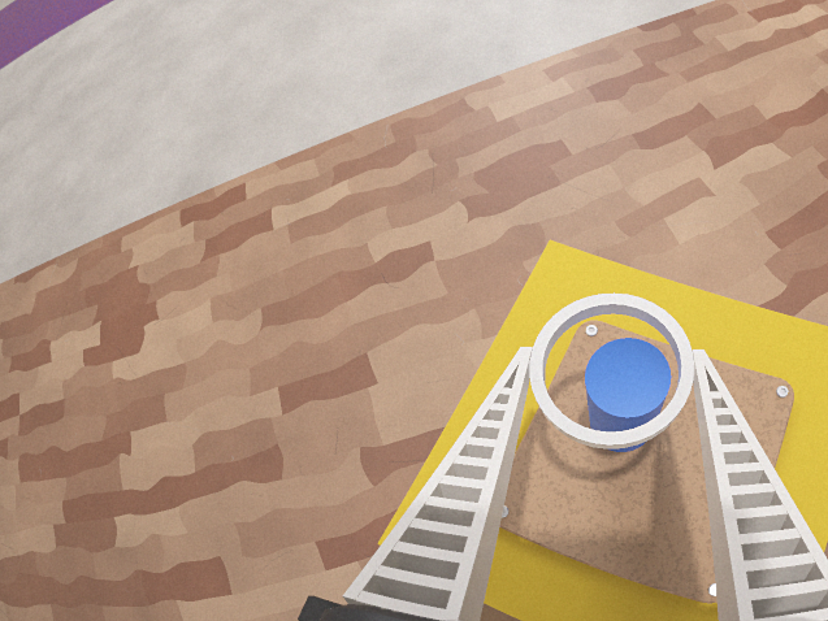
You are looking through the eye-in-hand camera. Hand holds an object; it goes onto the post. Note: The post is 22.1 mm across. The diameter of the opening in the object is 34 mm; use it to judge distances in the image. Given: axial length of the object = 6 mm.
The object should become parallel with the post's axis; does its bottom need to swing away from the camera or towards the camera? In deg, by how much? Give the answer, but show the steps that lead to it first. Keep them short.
Bottom at [611, 373]
10 mm back along its center line: [612, 360]
If it were straight, that would be at [612, 360]
The difference has a component of 0.0 px away from the camera
At about 3.86 px/mm, that's 0.0 / 3.86 = 0.0 mm
Its upper end leans asin(0.0 / 10) = 0° that way
Answer: 0 deg
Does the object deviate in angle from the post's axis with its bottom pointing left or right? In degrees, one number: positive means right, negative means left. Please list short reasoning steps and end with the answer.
Bottom at [611, 373]
10 mm back along its center line: [612, 360]
If it were straight, that would be at [612, 360]
The difference has a component of 0.0 px left
At about 4.21 px/mm, that's 0.0 / 4.21 = 0.0 mm
Its upper end leans asin(0.0 / 10) = 0° that way
Answer: 0
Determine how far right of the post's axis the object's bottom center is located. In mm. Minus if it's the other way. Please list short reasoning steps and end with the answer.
Bottom at [611, 373], post at [628, 376]
Gap along the axis ≈ 1.3 mm
Pushed straight on, it lands at [611, 374]
Its miss has a component of 16.5 px left
Scale that way ≈ 3.91 px/mm
Offset = 16.5 / 3.91 = 4.2 mm
Answer: -4.2
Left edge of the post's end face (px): [585, 373]
